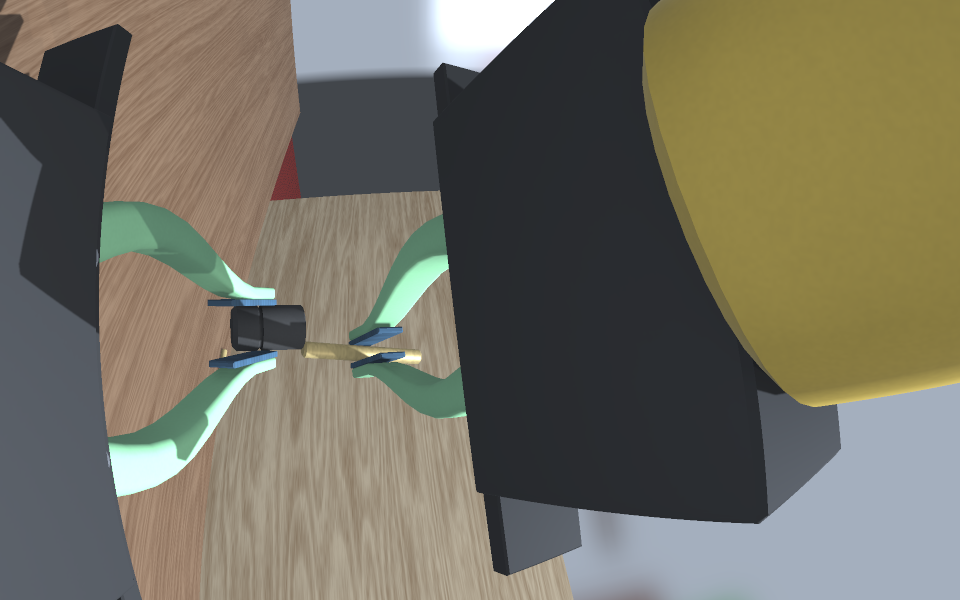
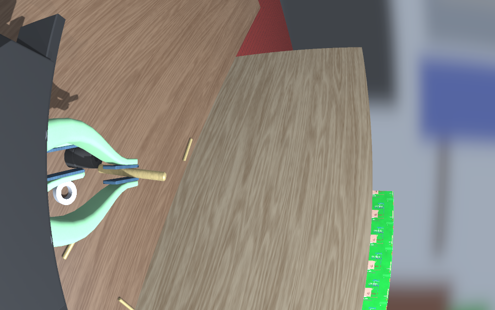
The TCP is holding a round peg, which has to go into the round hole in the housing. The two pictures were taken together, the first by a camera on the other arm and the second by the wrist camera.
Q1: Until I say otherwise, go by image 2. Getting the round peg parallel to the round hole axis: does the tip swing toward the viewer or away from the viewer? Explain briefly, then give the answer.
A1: If it were straight, the round peg would be seen about 58° from end-on
It's seen about 62° from end-on
Its rear end leans 62 - 58 = 4° away from the viewer, so its tip points toward the viewer
So: Away
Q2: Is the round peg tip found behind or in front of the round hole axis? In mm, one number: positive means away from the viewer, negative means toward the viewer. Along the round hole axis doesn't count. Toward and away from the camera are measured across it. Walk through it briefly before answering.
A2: Image 2: tip at (99, 168), round hole at (97, 156)
Image 1: tip at (302, 349), round hole at (301, 327)
Let g be the gap along the axis, d the offset away from image 2's camera, and s the offset downward in image 2
s ≈ 8.1 mm
In image 2 it looks 1.5 mm out along the axis: 0.84 g + 0.54 d - 0.01 s = 1.5
In image 1 it looks 0.2 mm out along the axis: 0.98 g - 0.22 d + 0.04 s = 0.2
Solving: g = 0.4 mm, d = 2.3 mm
So: 2.3
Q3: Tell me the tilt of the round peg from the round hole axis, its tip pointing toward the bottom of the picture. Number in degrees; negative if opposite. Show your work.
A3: Tip at (99, 168)
50 mm back along its center line: (164, 176)
If it were straight, that would be at (163, 169)
The difference has a component of 7.1 px toward the bottom of the picture
At about 1.51 px/mm, that's 7.1 / 1.51 = 4.7 mm
Its rear end leans asin(4.7 / 50) = 5° that way, so its tip points toward the top of the picture
So: -5
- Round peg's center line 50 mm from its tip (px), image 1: (417, 356)
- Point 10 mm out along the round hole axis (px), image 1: (326, 326)
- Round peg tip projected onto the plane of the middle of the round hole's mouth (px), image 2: (98, 168)
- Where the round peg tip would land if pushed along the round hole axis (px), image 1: (301, 349)
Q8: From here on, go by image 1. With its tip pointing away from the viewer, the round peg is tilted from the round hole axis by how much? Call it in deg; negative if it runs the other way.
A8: -3
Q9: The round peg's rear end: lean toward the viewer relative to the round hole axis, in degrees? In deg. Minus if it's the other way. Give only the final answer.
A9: -3
